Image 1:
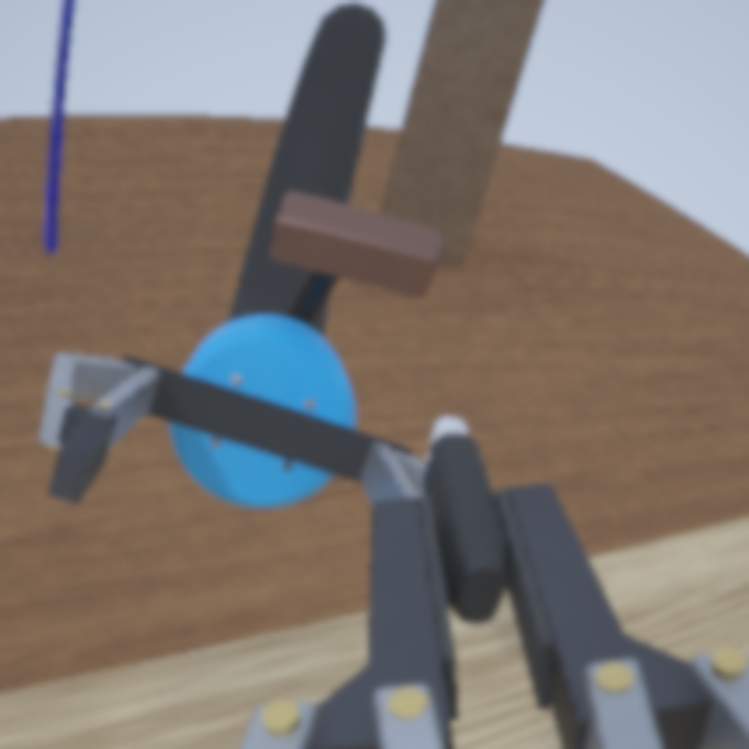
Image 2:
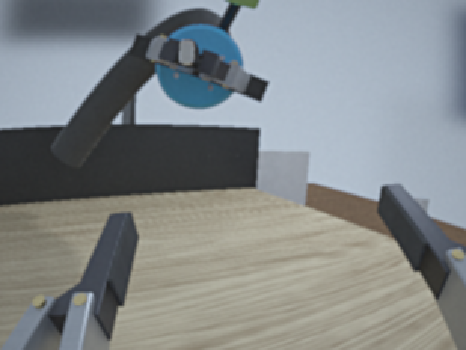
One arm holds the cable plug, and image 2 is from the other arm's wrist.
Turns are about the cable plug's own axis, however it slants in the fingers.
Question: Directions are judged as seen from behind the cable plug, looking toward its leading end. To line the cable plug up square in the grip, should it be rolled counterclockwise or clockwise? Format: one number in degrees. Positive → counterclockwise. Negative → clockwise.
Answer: +18
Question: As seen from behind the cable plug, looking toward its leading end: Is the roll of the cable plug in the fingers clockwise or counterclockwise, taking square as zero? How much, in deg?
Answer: 18 deg clockwise
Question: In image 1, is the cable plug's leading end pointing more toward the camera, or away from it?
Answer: away
